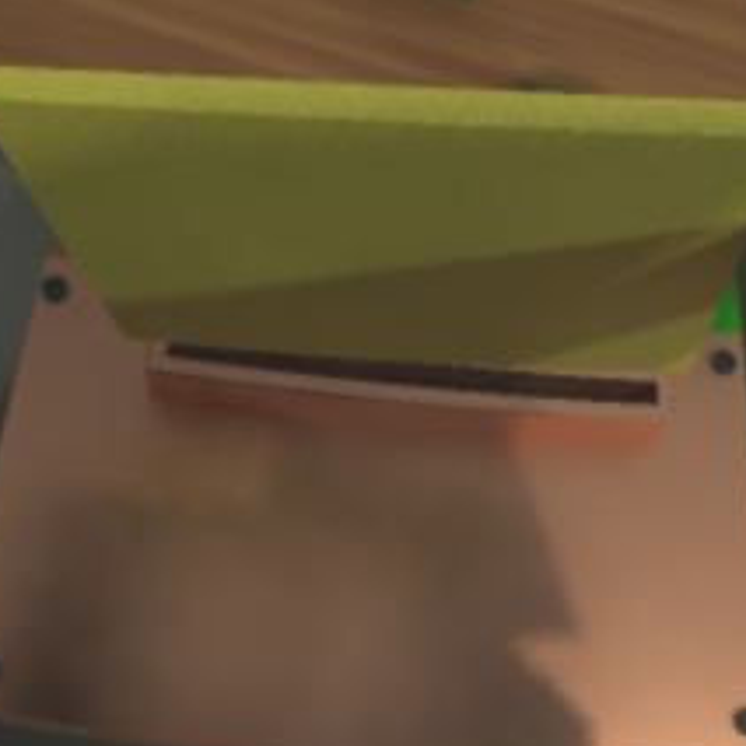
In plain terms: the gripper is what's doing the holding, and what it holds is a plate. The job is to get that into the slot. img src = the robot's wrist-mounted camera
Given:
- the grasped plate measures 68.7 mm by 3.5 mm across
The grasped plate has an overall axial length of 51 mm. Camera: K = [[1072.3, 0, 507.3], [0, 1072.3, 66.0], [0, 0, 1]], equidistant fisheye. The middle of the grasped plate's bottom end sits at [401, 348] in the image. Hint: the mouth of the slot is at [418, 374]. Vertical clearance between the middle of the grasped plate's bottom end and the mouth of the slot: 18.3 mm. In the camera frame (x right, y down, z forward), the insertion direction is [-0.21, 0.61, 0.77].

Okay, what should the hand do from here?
Swing the plate's rear end 10 degrees right and 4 degrees away from the camera, pivoting on its bottom. Move the plate 3.1 mm right and 5.3 mm away from the camera. Then slide it straight in.
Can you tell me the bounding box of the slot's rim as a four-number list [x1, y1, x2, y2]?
[164, 330, 658, 405]
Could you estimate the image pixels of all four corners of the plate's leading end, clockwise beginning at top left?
[131, 313], [687, 346], [688, 373], [126, 338]
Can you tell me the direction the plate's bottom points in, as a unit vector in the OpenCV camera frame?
[-0.03, 0.61, 0.79]
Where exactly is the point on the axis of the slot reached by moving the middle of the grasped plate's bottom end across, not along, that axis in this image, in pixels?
[438, 320]
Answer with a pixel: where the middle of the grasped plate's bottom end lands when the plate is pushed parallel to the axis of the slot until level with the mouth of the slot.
[384, 400]
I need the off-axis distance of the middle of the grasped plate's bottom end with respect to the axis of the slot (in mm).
6.1
